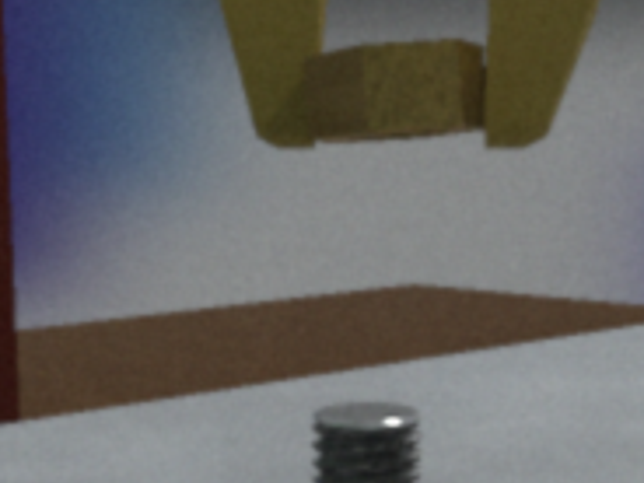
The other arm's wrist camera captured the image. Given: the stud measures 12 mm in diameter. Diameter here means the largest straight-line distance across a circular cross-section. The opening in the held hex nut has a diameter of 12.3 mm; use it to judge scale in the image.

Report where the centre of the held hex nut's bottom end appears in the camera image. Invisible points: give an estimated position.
(399, 136)
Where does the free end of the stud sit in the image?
(366, 411)
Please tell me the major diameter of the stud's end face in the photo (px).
109 px
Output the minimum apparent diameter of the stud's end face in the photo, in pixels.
20 px
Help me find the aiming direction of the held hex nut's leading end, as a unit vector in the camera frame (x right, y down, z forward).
[0.07, 1.00, 0.06]
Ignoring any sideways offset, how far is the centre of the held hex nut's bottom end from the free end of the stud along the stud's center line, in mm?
28.6 mm
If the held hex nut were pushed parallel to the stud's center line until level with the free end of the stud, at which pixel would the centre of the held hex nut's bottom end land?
(401, 369)
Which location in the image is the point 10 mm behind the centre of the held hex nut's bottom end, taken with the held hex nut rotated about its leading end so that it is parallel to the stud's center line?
(398, 52)
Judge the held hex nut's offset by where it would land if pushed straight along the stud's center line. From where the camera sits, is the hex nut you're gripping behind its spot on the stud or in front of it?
Behind
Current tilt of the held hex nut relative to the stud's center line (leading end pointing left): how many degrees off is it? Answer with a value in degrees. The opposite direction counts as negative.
-3
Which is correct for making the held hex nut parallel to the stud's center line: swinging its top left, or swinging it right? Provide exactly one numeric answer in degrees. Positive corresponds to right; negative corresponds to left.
+3
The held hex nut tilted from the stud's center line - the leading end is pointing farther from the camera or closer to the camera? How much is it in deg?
Closer, 4°
